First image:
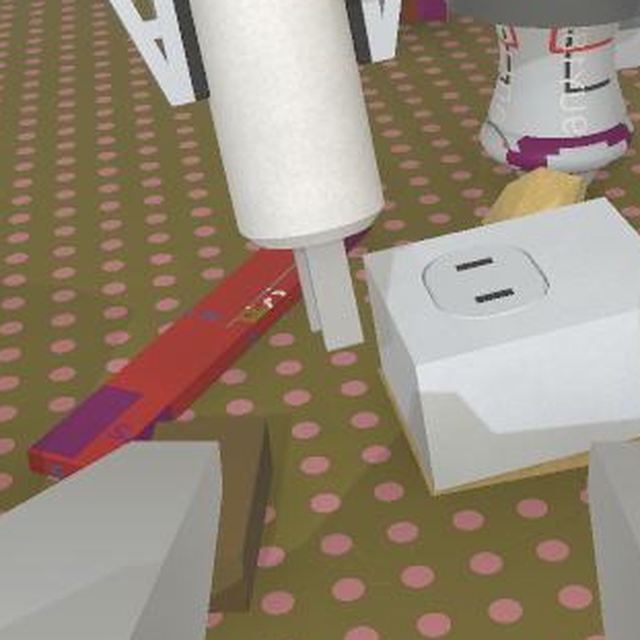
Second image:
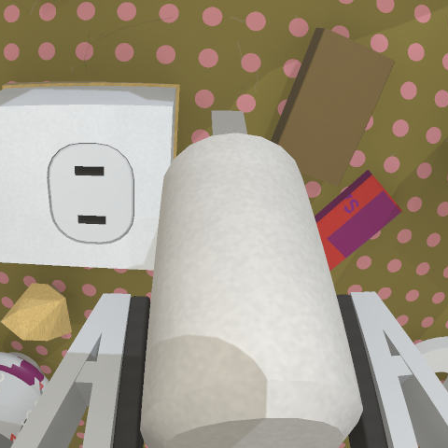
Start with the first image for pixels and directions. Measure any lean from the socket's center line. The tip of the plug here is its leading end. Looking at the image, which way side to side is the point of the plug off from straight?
Right
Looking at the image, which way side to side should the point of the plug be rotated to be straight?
Left
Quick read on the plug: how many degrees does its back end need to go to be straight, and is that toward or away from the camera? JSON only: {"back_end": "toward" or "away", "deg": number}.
{"back_end": "toward", "deg": 14}
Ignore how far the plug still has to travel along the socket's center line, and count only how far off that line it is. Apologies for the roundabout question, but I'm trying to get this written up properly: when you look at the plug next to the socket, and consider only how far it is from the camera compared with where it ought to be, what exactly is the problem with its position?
It's too close to the camera
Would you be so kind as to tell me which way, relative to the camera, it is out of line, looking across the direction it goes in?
Toward the camera
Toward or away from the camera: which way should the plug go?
Away from the camera
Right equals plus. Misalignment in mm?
-27.2 mm
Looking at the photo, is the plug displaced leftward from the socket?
Yes
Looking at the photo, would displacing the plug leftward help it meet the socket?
No
